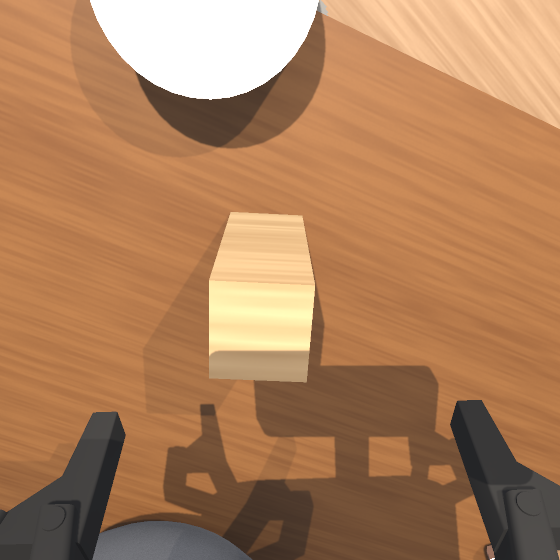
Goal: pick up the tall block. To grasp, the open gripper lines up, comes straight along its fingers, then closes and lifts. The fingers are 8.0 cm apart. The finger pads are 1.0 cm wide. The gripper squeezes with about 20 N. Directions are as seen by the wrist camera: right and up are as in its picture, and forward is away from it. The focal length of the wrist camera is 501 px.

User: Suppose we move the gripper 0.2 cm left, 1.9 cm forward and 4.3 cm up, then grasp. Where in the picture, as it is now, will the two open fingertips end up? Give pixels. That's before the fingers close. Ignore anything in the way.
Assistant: (136, 249) and (422, 239)

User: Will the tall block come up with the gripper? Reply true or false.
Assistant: true
